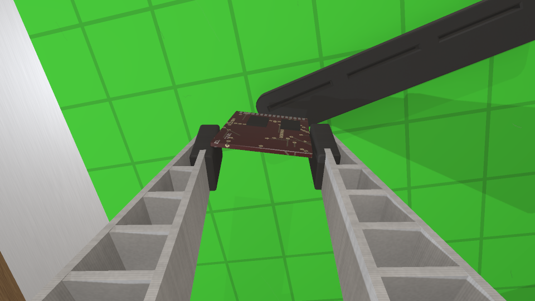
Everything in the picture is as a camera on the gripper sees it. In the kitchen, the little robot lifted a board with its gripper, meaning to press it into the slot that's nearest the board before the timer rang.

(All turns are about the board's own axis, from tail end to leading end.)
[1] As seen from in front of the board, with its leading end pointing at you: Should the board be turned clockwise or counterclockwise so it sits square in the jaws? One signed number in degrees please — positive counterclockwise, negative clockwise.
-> -5
